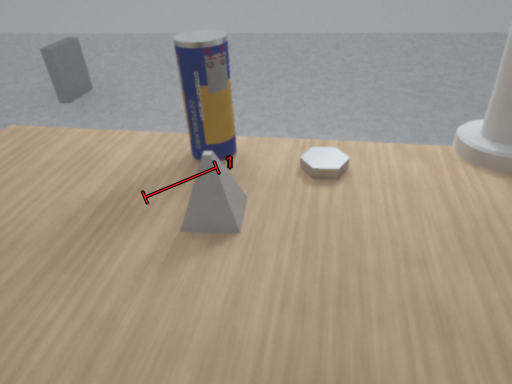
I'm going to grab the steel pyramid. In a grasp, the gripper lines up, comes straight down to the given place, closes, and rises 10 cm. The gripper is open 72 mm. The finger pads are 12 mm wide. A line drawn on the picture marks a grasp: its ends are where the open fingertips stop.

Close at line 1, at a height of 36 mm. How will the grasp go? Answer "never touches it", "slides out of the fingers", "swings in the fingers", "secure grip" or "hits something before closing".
slides out of the fingers
